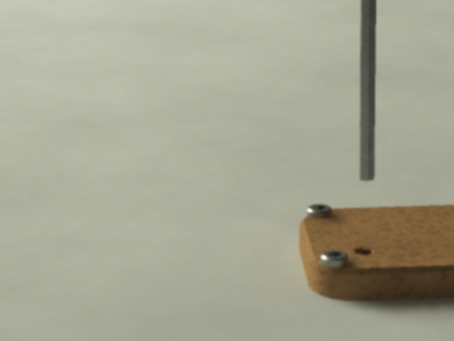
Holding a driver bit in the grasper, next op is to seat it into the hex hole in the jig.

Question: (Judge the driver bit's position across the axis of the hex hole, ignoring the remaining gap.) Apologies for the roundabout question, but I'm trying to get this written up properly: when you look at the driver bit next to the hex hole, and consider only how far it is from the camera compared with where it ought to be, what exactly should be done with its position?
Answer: Move it farther from the camera
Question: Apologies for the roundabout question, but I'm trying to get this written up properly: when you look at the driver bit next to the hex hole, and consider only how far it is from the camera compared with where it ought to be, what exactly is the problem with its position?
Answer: It's too close to the camera
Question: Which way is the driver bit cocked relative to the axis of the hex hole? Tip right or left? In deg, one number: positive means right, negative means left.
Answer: 1
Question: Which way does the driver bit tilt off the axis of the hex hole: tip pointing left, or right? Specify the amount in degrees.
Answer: right, 1 degree
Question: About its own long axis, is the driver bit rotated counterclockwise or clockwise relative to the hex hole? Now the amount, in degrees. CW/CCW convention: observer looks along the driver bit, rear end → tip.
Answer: Unclear from this view: probably between 24 degrees clockwise and 5 degrees counterclockwise. I'd look again from closer, or from another side.
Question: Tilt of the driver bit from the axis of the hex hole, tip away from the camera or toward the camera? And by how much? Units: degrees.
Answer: toward, 3 degrees
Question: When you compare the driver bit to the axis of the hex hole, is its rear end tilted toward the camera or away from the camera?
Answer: away
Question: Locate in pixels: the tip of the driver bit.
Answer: x=366, y=179
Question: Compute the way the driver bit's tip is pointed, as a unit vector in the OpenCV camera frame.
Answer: [0.01, 0.94, 0.33]
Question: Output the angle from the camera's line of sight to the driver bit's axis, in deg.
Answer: 75 degrees
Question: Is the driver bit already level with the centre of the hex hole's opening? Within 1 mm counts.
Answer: no
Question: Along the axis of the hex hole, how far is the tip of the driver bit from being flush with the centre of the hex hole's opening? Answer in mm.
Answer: 18.5 mm
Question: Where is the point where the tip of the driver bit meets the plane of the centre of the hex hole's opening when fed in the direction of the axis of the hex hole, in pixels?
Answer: x=365, y=254
